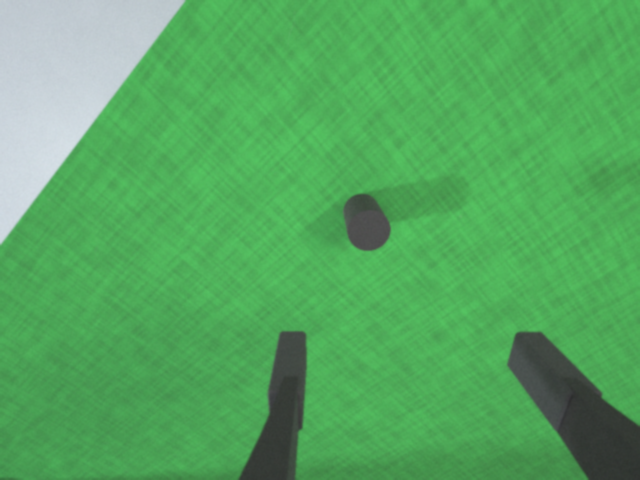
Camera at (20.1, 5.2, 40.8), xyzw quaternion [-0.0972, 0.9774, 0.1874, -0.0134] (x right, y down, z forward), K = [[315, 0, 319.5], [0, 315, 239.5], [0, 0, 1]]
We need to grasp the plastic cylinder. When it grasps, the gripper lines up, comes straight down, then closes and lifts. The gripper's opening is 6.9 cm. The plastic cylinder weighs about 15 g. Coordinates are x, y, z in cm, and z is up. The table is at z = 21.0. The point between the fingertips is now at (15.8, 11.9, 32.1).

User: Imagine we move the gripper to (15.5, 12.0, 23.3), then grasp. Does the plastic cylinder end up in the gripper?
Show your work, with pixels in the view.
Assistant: Open fingertips: (317, 248) and (432, 248)
Their height above the table: 2.3 cm
Way in: clear.
The fingers overlap it by 1.5 cm from their tips.
They meet a corner or a slope.
That's too steep for friction to hold.
Answer: No

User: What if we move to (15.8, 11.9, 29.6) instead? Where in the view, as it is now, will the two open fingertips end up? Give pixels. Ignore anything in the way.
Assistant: (310, 305) and (477, 305)

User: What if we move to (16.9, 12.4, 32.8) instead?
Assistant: (268, 366) and (480, 366)
